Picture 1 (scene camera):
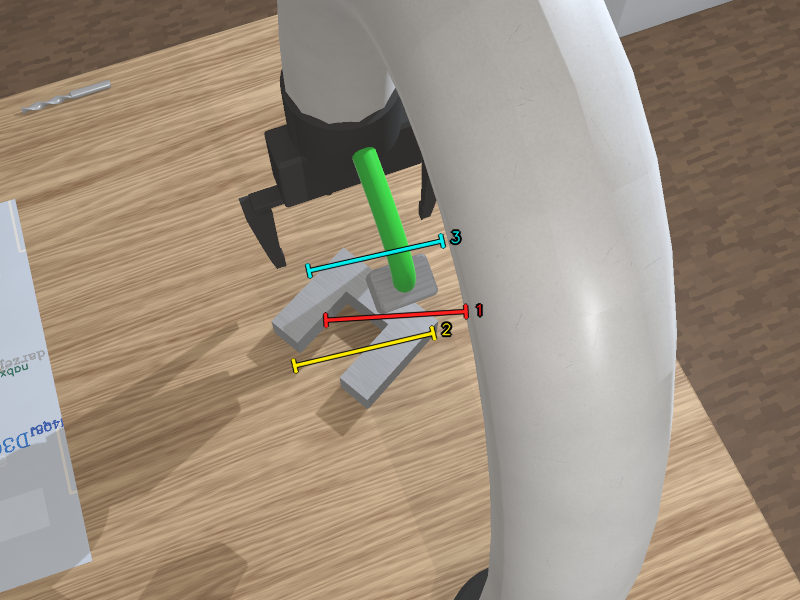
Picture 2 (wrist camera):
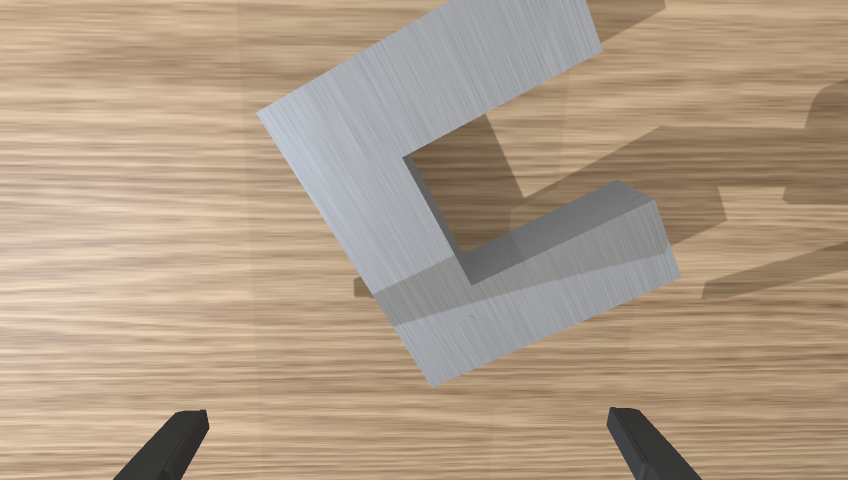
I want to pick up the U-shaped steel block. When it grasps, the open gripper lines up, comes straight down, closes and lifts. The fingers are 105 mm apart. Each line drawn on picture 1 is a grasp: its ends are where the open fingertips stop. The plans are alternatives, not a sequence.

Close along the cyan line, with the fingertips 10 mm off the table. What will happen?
It slips out as the fingers close.

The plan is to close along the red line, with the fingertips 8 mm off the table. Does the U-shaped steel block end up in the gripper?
No.
